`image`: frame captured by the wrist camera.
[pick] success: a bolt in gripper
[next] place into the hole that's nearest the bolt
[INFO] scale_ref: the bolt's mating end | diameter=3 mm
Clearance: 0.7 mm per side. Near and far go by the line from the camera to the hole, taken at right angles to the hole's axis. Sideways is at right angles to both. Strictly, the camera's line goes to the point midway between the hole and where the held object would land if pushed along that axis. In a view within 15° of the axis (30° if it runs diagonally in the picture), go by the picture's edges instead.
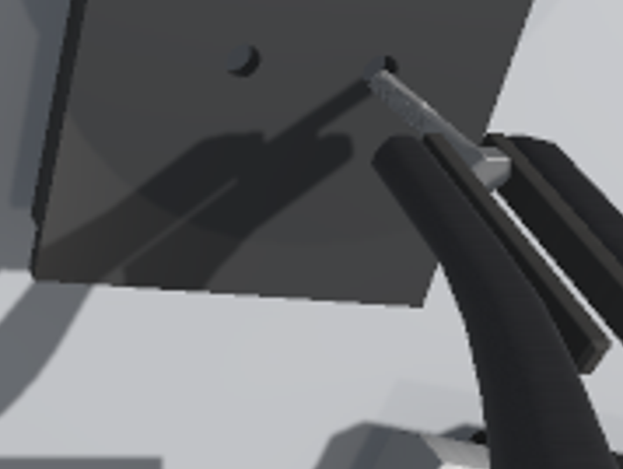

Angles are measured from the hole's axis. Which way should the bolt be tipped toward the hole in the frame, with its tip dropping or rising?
dropping

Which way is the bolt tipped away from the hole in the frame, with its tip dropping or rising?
rising

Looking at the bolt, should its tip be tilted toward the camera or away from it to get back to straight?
away

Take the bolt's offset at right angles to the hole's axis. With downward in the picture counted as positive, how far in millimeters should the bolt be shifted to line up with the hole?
-1 mm
